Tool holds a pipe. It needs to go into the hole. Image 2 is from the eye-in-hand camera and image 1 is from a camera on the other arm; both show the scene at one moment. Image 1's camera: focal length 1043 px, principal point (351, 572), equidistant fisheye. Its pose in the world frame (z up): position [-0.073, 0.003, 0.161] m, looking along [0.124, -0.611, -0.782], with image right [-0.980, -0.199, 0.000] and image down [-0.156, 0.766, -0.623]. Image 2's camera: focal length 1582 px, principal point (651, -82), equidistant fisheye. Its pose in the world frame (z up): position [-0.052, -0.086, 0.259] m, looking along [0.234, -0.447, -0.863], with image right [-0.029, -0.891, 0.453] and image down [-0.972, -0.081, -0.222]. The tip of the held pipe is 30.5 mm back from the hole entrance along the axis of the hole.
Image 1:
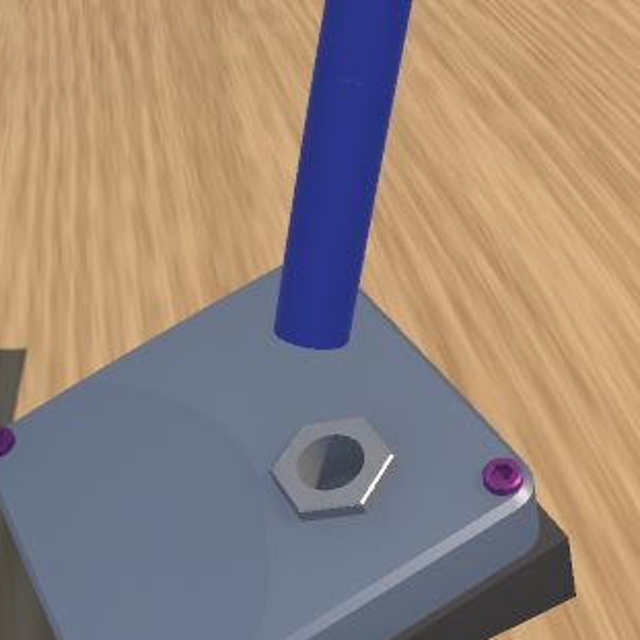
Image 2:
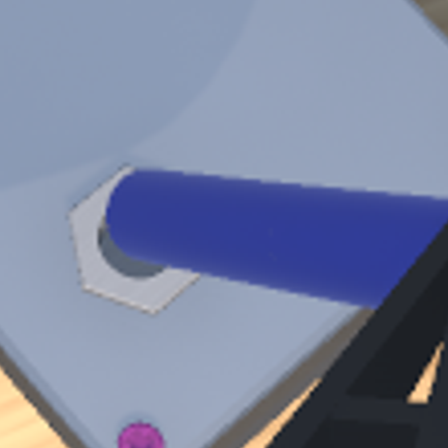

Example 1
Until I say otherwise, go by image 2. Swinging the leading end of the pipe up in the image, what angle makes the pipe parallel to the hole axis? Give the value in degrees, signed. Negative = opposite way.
-13
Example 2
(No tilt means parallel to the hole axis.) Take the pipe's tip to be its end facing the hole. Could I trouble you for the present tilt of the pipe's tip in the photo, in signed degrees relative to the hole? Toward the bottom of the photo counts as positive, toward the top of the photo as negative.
-13°
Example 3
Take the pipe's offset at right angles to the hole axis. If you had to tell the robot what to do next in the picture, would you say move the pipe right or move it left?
I'd say move it left.
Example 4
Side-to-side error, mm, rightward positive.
1.7 mm
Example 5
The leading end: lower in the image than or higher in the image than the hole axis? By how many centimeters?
0.39 cm lower
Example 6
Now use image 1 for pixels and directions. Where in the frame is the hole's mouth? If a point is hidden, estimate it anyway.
(330, 462)
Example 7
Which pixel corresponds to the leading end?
(311, 334)
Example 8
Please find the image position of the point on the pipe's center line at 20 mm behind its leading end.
(332, 206)
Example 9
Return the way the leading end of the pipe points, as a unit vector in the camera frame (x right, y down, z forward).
[-0.17, 0.81, 0.56]
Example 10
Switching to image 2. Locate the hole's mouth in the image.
(139, 237)
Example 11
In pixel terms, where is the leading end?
(147, 214)
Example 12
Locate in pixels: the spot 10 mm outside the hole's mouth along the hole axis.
(138, 221)
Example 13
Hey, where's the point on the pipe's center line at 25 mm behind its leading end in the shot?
(249, 231)
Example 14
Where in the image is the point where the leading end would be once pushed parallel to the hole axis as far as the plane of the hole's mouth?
(148, 265)
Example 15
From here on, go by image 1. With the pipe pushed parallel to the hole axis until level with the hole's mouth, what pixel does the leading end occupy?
(354, 456)
